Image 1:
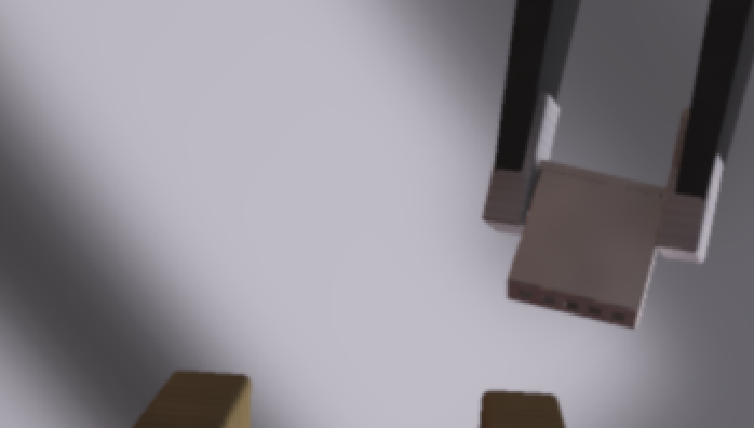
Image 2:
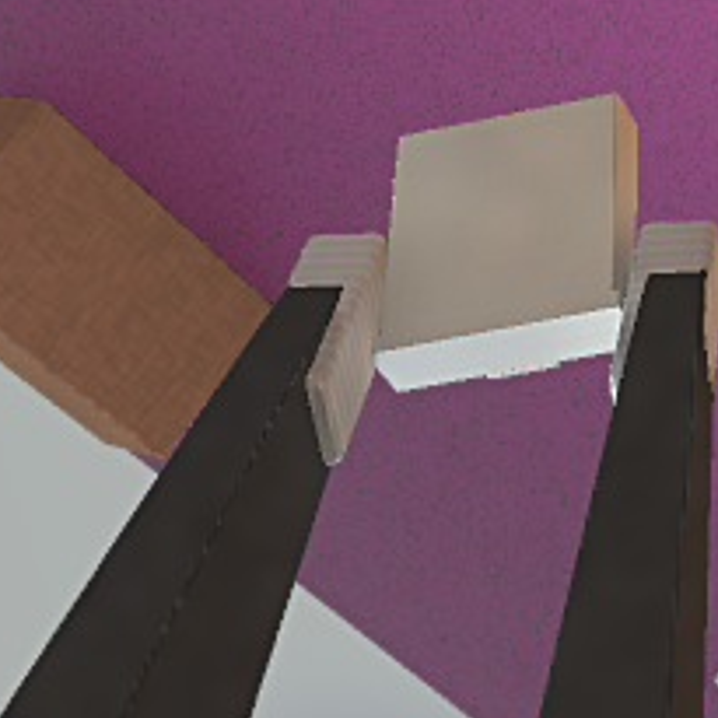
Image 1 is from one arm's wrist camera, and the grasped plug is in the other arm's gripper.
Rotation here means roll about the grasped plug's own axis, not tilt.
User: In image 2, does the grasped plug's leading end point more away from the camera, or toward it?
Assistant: Away

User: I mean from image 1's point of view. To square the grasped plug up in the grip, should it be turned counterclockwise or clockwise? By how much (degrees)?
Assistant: Counterclockwise, 12°

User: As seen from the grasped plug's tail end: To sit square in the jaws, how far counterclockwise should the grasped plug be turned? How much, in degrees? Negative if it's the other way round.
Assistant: -12
